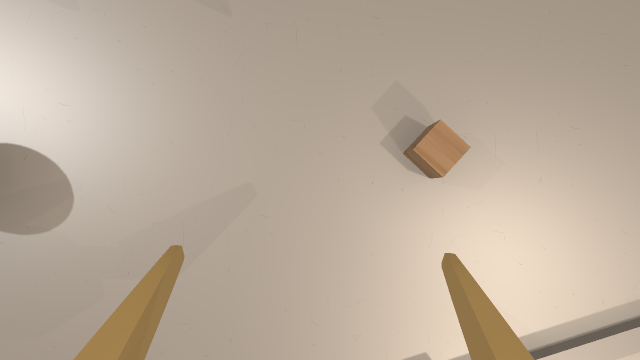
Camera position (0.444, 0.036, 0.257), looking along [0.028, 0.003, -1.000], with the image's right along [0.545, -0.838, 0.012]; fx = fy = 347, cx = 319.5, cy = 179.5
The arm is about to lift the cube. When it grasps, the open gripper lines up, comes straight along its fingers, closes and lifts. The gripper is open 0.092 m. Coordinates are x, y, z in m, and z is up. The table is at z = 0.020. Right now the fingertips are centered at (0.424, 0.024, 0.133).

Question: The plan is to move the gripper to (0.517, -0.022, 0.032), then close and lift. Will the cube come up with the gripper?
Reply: Yes.

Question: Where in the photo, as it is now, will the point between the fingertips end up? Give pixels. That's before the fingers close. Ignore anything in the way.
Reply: (450, 143)

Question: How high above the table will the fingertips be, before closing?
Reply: 0.012 m

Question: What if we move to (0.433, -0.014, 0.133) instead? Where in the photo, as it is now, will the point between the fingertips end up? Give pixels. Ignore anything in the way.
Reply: (416, 291)

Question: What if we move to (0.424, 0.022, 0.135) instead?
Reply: (319, 259)
